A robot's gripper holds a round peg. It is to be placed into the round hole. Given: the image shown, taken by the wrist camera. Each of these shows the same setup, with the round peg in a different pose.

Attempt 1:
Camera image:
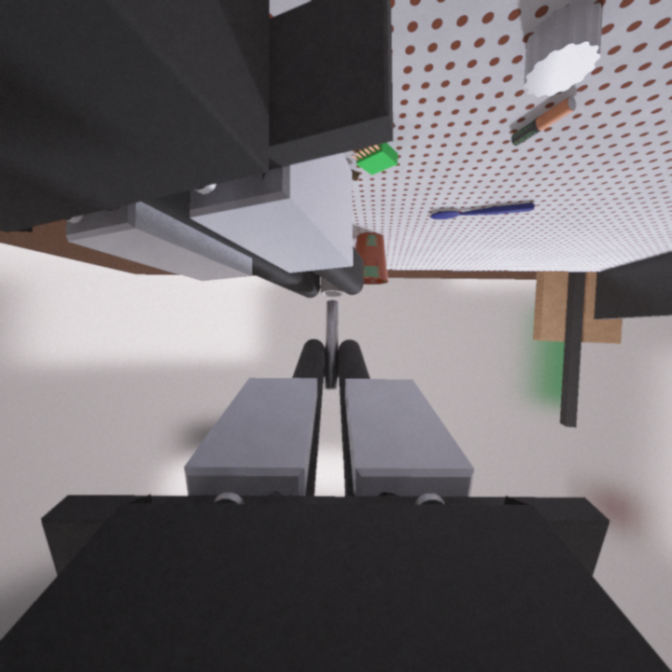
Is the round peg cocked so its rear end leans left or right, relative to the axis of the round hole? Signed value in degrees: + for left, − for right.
0
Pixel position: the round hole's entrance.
(332, 294)
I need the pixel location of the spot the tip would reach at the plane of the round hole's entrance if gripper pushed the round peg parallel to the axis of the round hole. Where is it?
(332, 294)
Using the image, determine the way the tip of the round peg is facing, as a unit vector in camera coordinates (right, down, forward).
[0.01, -0.99, 0.17]

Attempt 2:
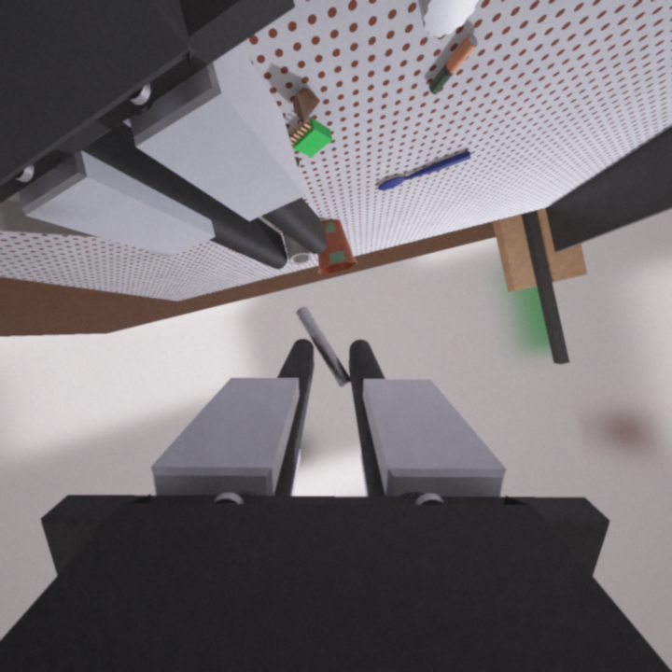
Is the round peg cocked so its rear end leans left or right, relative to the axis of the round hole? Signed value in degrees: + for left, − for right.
-17
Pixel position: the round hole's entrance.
(300, 259)
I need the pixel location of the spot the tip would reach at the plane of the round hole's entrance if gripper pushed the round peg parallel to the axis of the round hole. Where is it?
(288, 262)
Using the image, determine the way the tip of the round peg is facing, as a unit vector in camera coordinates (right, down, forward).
[-0.52, -0.84, 0.17]

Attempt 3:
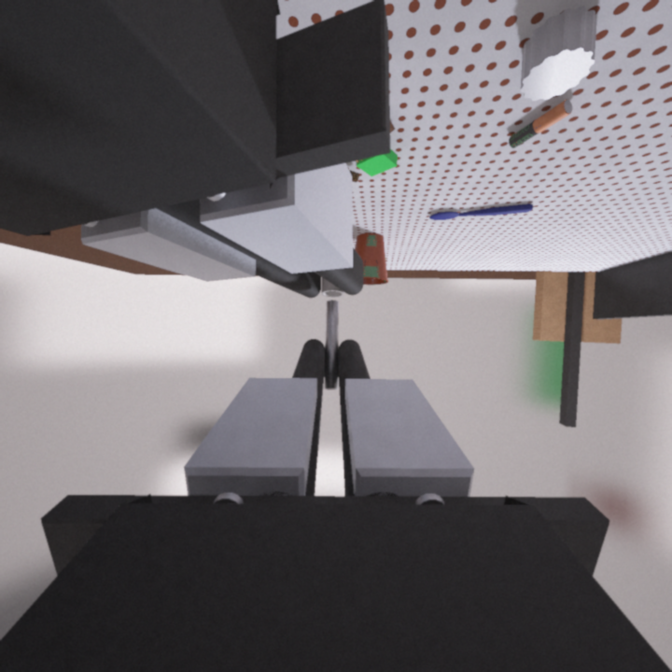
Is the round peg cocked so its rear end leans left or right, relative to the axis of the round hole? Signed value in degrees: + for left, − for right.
0
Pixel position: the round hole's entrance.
(332, 294)
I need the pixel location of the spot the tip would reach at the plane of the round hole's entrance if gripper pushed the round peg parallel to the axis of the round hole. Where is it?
(332, 292)
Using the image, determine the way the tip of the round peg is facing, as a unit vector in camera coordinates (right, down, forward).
[0.01, -0.99, 0.17]

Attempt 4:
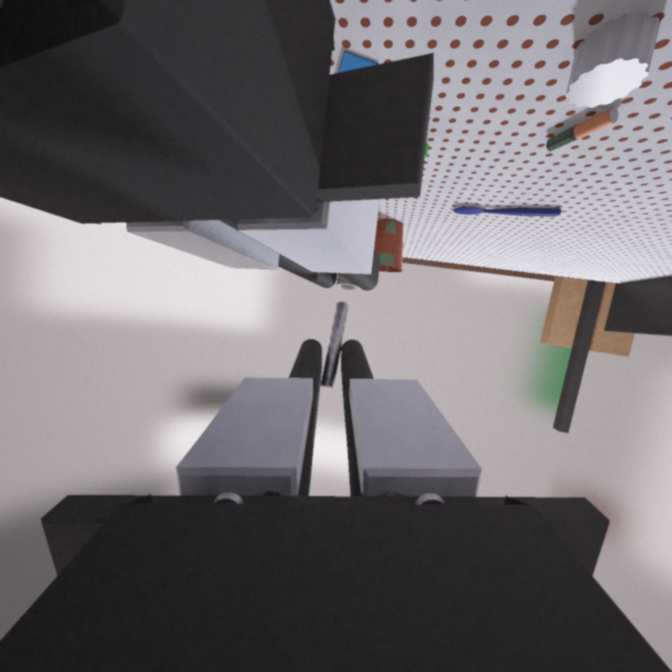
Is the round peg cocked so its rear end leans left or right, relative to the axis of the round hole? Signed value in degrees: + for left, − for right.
3
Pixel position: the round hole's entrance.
(347, 287)
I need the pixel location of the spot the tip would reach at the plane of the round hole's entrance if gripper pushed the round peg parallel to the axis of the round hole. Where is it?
(345, 284)
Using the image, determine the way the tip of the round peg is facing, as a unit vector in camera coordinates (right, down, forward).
[0.18, -0.94, 0.29]

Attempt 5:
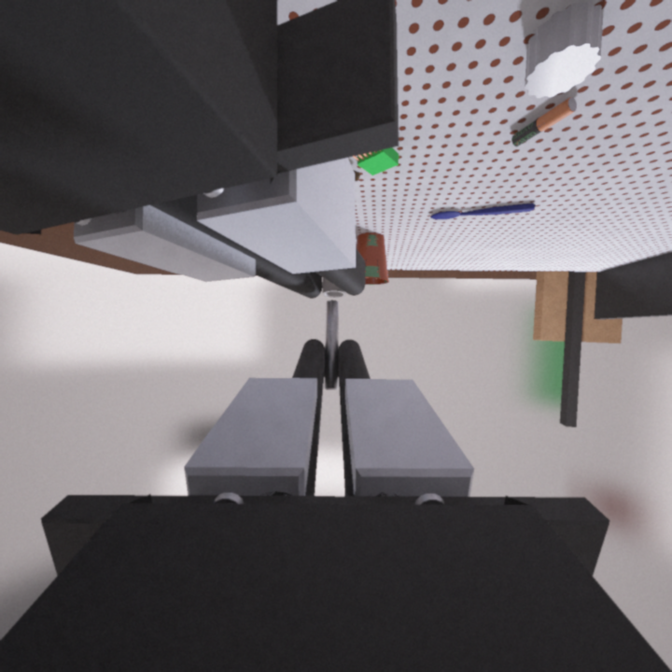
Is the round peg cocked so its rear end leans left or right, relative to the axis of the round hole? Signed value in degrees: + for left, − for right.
0
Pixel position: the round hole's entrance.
(334, 294)
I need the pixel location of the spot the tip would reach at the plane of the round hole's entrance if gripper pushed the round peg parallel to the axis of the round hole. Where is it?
(332, 294)
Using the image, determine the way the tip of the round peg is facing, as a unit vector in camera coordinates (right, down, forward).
[0.01, -0.99, 0.17]

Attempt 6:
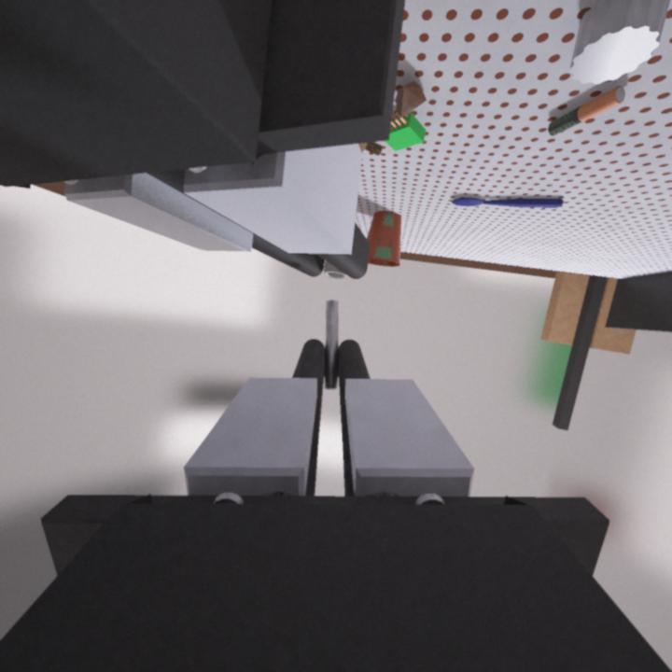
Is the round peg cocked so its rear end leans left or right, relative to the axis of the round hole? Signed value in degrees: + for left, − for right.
-7
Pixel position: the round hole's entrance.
(335, 275)
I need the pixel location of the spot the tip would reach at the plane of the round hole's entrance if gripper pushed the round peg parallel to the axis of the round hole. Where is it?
(335, 276)
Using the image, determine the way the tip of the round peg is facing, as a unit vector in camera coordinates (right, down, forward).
[0.01, -0.99, 0.17]

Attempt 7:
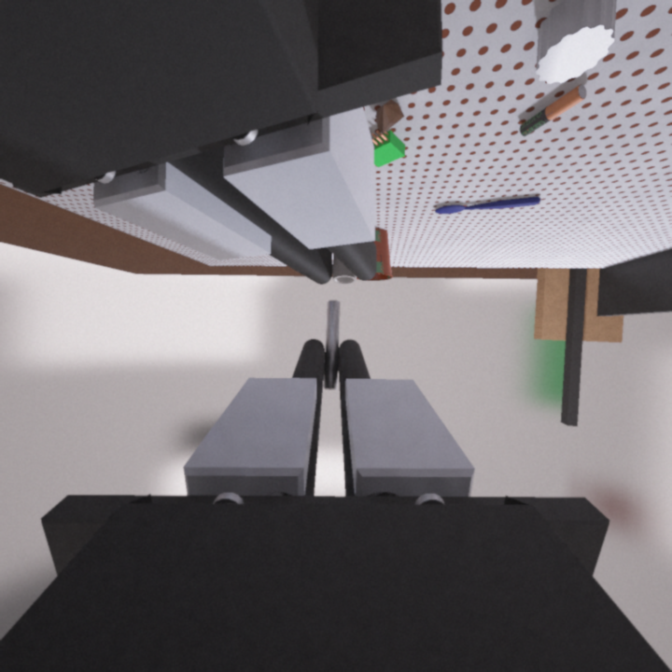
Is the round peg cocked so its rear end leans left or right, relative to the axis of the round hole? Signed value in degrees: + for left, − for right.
1
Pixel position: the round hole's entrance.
(344, 280)
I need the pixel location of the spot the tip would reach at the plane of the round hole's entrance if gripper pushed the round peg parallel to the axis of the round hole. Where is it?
(334, 281)
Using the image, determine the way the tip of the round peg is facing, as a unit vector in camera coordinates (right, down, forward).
[0.04, -0.99, 0.17]

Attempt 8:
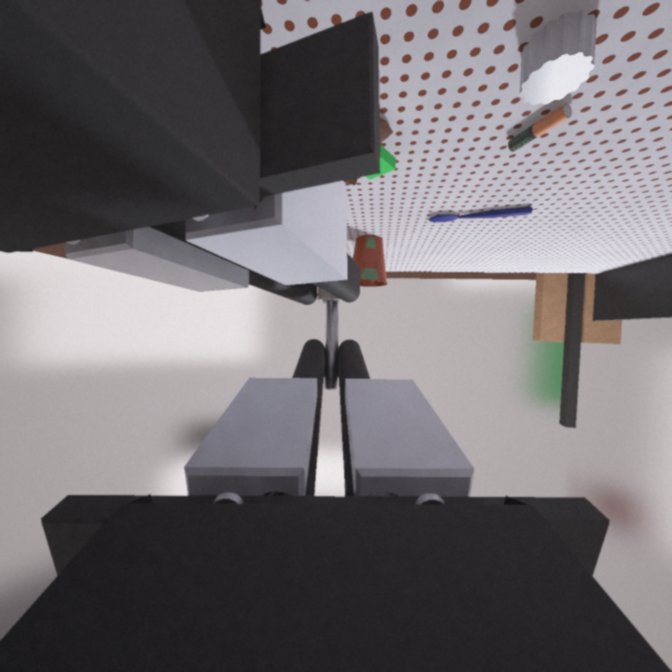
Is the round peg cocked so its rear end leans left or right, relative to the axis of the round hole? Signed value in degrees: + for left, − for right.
0
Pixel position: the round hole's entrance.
(329, 301)
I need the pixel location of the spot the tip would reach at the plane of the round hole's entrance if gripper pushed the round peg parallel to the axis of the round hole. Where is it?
(332, 300)
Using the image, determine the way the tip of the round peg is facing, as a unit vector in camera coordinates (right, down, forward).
[0.01, -0.99, 0.17]
